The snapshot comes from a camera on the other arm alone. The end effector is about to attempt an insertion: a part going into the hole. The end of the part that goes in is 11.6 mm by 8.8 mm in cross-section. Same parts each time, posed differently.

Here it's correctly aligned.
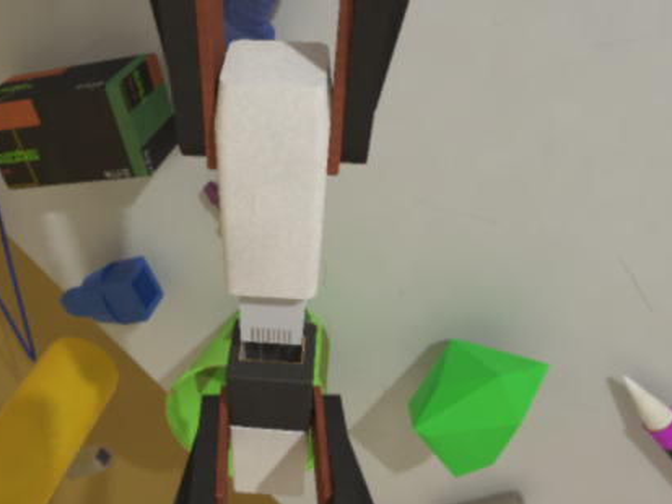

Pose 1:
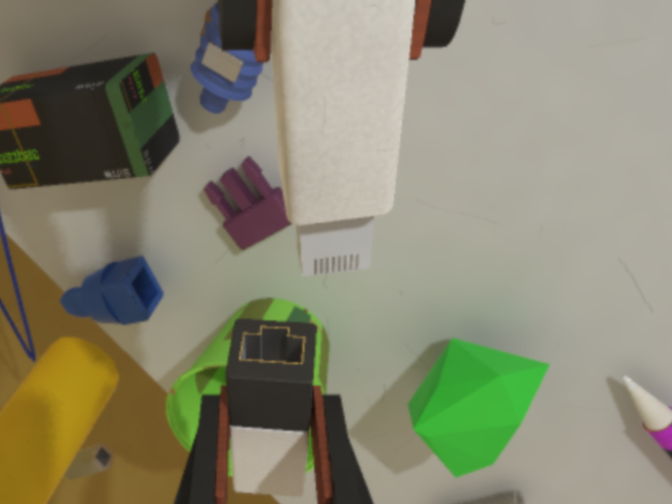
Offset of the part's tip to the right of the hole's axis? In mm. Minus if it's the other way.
10.3

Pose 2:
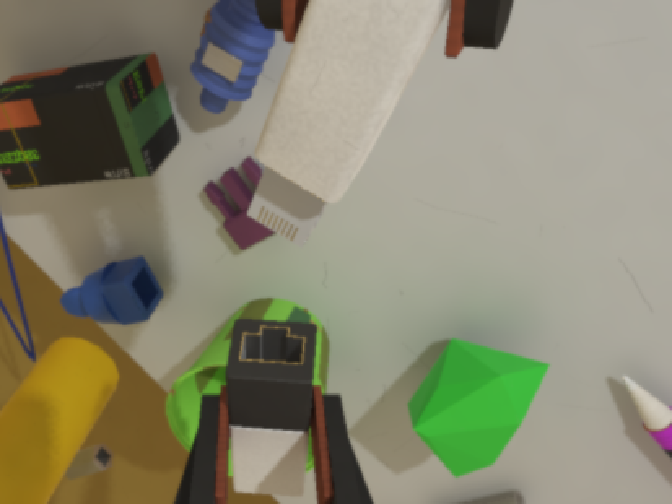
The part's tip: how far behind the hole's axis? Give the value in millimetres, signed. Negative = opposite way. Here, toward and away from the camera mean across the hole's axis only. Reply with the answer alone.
11.2
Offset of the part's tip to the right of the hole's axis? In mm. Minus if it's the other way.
1.3

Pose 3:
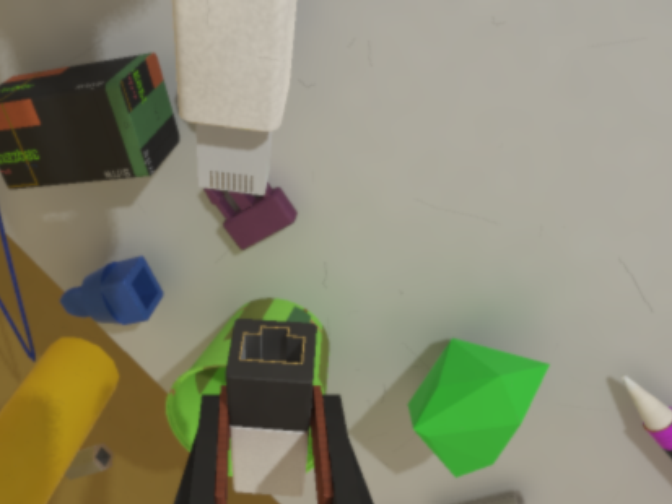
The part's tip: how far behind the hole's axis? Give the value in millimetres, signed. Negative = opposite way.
12.9
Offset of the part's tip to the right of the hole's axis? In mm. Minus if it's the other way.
-6.6

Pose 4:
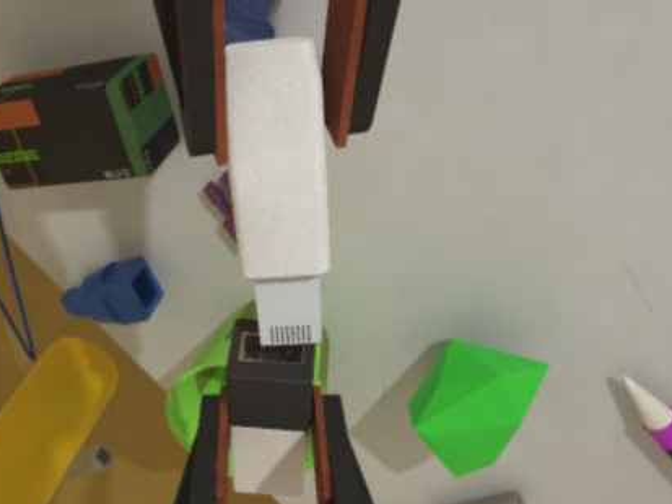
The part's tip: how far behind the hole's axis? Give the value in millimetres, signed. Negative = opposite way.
0.0
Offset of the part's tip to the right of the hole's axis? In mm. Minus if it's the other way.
3.8
